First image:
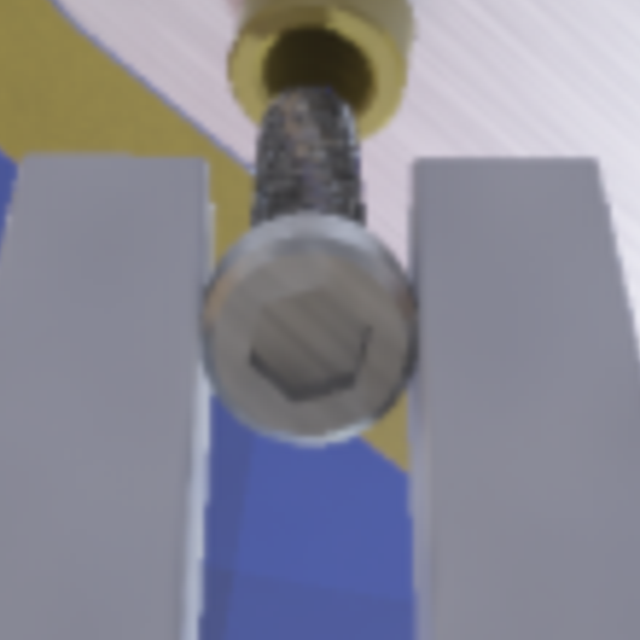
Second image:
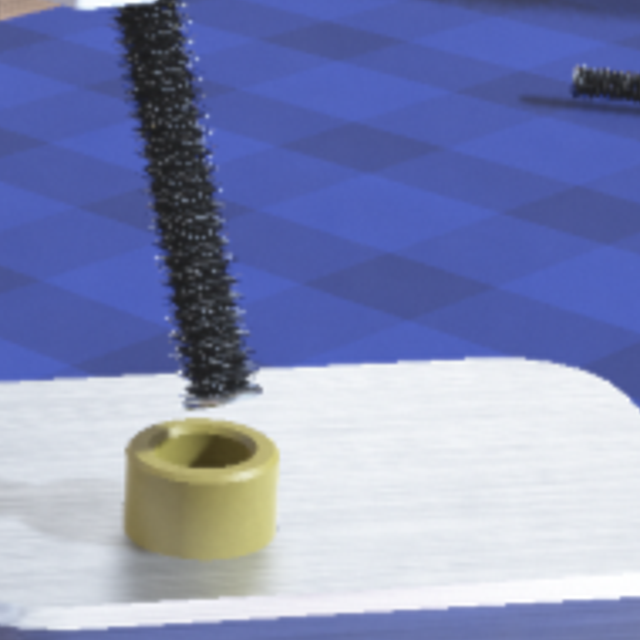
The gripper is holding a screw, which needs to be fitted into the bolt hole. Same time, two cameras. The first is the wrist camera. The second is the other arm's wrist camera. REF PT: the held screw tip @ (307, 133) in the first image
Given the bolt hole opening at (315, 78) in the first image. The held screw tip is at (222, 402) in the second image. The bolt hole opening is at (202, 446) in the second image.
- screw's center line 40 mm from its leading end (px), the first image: (309, 324)
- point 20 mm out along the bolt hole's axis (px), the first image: (268, 273)
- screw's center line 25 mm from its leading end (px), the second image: (154, 45)
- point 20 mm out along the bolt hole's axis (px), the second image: (212, 174)
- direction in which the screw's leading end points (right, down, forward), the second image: [0.19, 0.98, 0.08]
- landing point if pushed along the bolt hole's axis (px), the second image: (220, 452)
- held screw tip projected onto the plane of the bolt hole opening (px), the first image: (315, 100)
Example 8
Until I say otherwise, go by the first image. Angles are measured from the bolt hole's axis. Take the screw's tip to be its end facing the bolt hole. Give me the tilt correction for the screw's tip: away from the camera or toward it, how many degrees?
Toward the camera, 22.0°
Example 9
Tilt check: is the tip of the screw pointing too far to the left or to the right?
left
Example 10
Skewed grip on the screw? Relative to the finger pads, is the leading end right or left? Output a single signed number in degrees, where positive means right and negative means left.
-0.2
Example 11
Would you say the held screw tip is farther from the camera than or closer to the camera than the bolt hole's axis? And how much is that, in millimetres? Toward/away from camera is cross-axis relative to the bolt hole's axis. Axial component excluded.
farther, 1.5 mm
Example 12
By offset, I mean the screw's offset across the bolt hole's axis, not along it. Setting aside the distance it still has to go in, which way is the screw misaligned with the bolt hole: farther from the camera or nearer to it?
Farther
